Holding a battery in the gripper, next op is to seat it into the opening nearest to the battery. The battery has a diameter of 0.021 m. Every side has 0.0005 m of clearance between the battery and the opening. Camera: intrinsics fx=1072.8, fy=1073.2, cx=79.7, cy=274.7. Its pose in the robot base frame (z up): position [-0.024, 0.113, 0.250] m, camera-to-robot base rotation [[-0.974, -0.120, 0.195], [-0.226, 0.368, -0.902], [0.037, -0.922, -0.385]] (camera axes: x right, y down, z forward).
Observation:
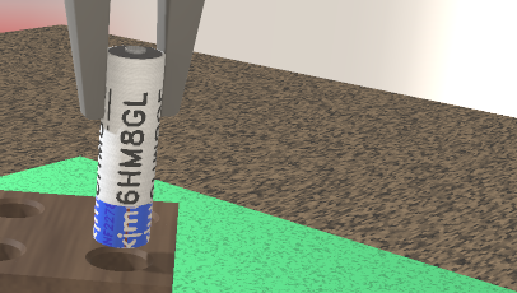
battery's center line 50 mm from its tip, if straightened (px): (128, 106)
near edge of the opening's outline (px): (118, 269)
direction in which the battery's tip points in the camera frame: [-0.05, 0.91, 0.42]
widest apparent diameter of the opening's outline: 58 px
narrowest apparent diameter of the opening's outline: 22 px
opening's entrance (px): (119, 258)

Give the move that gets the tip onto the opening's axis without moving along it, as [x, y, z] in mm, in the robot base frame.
[0.3, 0.0, 0.0]

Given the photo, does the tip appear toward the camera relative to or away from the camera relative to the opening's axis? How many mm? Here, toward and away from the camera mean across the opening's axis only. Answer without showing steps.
0 mm

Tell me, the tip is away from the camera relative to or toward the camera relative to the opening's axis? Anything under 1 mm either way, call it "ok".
ok

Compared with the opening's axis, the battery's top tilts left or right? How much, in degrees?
right, 1°
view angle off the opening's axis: 68°

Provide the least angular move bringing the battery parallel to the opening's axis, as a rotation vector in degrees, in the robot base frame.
[2, 1, 0]
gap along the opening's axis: 8 mm
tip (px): (121, 237)
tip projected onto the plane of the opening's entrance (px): (120, 258)

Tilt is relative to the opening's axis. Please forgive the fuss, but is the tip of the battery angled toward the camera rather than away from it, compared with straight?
No
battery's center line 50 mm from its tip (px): (131, 107)
